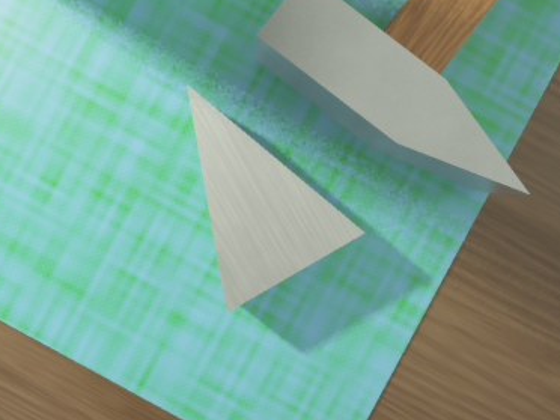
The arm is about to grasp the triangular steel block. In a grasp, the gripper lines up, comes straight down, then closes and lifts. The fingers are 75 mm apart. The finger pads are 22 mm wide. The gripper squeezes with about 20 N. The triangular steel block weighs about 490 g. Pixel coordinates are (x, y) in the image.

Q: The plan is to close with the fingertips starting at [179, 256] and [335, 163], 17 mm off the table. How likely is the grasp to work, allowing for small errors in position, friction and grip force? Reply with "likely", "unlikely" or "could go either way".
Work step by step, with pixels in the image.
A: Way in: clear.
The fingers overlap it by 5 mm from their tips.
Width at the pads: 49 mm
Once gripped, the pads press on it about 20° from head-on.
Weight: about 490 g
Center of mass: [258, 208], 1 mm horizontally from the middle of where it's gripped
The pads can hold that.
Answer: likely
